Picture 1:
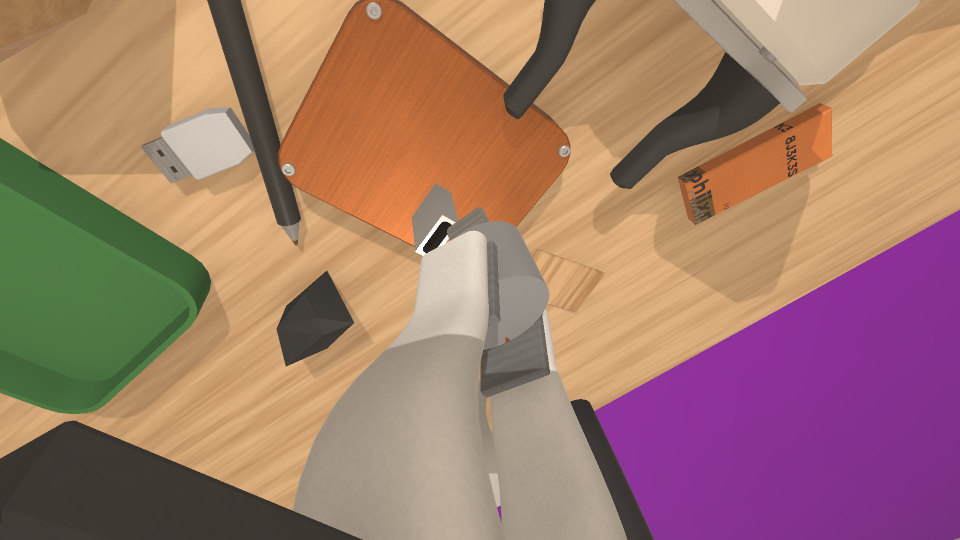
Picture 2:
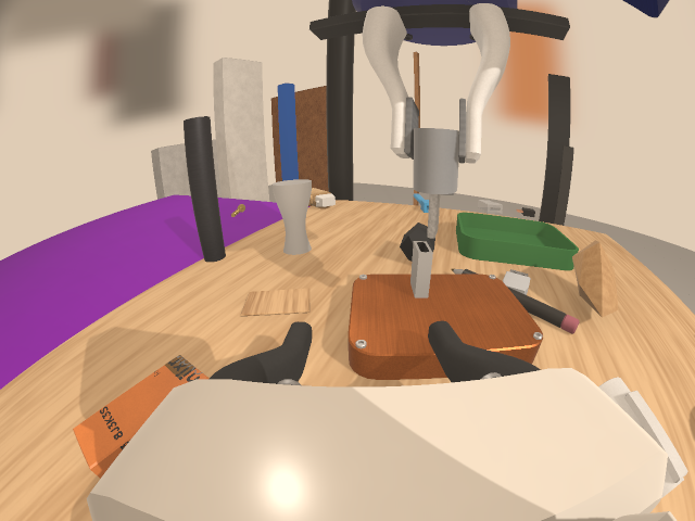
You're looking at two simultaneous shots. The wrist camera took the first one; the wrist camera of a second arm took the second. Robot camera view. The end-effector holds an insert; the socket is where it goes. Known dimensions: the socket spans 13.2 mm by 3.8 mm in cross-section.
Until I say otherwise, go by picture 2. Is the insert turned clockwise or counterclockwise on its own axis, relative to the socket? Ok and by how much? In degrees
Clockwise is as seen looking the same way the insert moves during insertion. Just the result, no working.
clockwise, 19 degrees

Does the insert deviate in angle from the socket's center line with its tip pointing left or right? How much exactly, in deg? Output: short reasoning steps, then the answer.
Tip at [432, 233]
30 mm back along its center line: [436, 161]
If it were straight, that would be at [436, 161]
The difference has a component of 0.7 px left
At about 2.52 px/mm, that's 0.7 / 2.52 = 0.3 mm
Its rear end leans asin(0.3 / 30) = 1° that way, so its tip points right
Answer: right, 1 degree

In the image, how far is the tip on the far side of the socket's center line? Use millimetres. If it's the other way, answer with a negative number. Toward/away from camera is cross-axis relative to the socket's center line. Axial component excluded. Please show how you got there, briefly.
Picture 2: tip at [432, 233], socket at [422, 246]
Picture 1: tip at [465, 221], socket at [437, 238]
Let g be the gap along the axis, d the offset away from picture 2's camera, and s the offset to the right in picture 2
s ≈ 4.0 mm
In picture 2 it looks 5.9 mm out along the axis: 0.94 g + 0.35 d - 0.01 s = 5.9
In picture 1 it looks 9.1 mm across the axis (right is positive): -0.82 d - 0.57 s = 9.1
Solving: g = 11.5 mm, d = -13.9 mm
Answer: -13.9

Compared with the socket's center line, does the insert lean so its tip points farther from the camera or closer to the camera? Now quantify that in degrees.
farther, 1 degree

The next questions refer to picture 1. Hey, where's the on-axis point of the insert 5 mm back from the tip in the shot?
[468, 229]

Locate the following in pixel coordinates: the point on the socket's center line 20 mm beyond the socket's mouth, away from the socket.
[443, 273]

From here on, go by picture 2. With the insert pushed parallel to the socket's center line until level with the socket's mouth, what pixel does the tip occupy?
[430, 258]

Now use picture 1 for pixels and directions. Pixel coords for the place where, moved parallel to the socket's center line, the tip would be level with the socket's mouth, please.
[460, 203]
